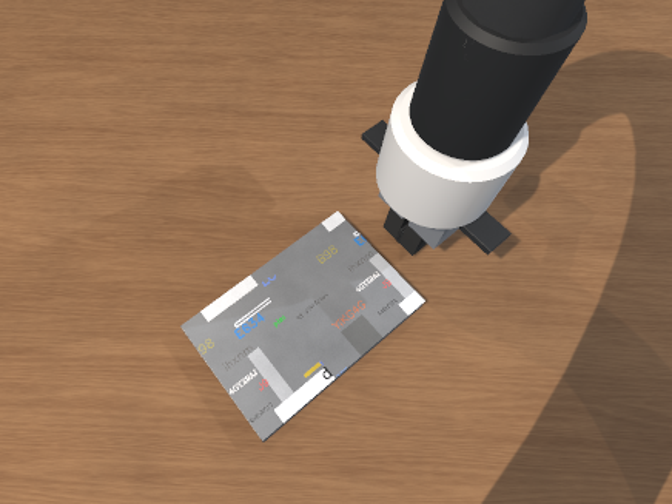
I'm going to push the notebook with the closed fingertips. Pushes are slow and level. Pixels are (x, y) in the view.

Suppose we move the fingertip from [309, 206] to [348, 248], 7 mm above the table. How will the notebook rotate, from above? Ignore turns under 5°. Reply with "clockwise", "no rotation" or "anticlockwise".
clockwise
